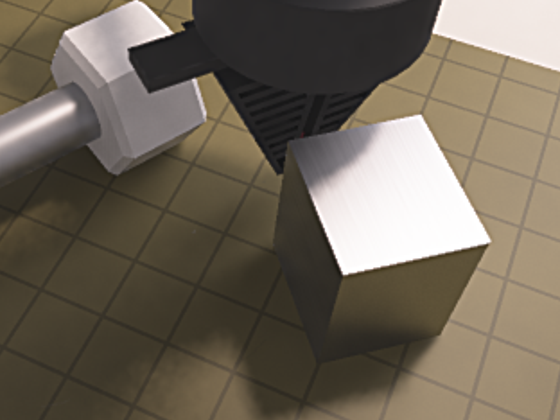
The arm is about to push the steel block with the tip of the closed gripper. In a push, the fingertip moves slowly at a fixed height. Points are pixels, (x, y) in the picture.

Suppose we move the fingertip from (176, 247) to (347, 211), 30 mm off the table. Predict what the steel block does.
It slides, and turns clockwise by about 45° (seen from above).
